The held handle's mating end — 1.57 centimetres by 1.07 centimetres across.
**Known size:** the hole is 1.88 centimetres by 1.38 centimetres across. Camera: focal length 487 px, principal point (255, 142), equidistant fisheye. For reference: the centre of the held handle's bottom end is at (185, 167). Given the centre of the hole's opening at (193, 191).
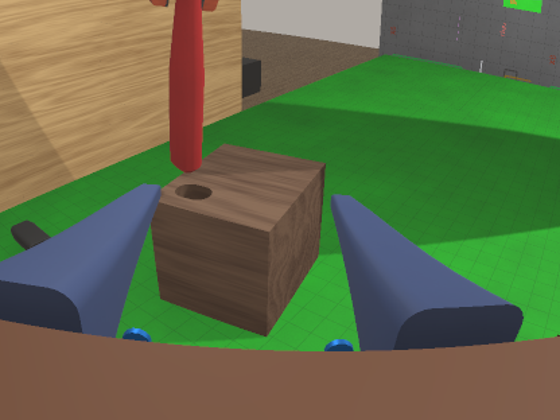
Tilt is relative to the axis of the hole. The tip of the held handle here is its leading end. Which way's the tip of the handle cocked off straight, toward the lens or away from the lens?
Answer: Away
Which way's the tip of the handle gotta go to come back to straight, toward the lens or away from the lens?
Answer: Toward
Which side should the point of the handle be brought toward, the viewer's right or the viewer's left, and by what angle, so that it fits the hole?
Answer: The viewer's right, 3°
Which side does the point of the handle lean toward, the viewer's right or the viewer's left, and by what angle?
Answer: The viewer's left, 3°
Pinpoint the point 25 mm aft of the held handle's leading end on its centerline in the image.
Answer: (185, 124)
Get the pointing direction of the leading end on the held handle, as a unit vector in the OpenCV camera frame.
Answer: [-0.09, 0.77, 0.63]
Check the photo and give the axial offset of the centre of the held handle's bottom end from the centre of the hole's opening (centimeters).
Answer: 1.30
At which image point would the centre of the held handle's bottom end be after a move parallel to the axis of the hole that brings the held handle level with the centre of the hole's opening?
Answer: (187, 191)
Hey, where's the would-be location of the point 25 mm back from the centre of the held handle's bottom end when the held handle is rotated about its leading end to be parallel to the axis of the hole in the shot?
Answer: (182, 116)
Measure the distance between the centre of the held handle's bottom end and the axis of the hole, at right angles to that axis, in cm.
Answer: 0.31
